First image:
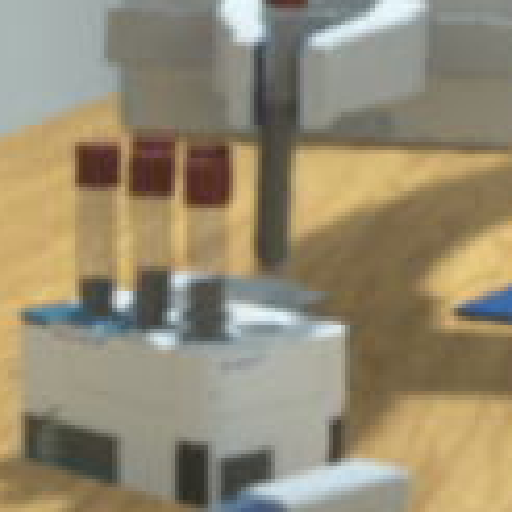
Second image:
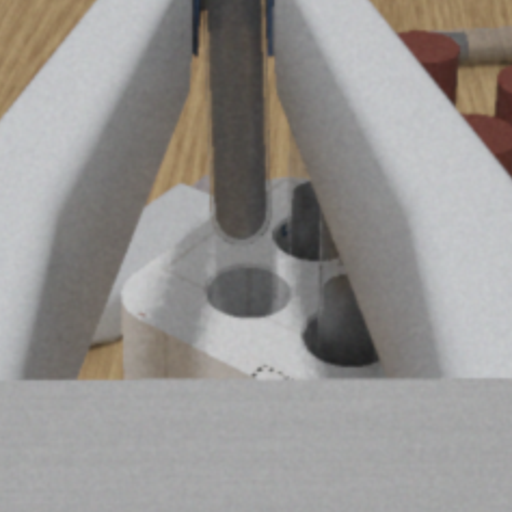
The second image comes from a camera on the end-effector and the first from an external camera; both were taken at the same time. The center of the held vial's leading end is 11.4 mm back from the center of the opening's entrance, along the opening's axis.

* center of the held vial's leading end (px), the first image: (269, 272)
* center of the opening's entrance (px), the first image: (261, 326)
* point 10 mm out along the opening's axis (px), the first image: (262, 282)
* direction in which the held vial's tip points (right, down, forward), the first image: [-0.07, 0.98, 0.16]
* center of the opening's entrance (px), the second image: (249, 290)
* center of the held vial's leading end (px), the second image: (241, 240)
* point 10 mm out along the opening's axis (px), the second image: (249, 232)
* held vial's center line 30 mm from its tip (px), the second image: (235, 50)
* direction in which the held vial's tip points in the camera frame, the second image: [0.02, 0.94, 0.33]
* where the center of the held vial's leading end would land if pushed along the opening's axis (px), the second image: (241, 306)
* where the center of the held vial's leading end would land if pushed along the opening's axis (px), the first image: (268, 322)

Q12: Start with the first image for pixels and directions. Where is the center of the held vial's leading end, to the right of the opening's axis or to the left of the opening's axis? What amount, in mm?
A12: right, 1.6 mm

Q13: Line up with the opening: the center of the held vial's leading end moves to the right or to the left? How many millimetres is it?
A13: left, 1.6 mm

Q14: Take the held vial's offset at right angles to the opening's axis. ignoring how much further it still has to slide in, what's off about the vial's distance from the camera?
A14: it's too far
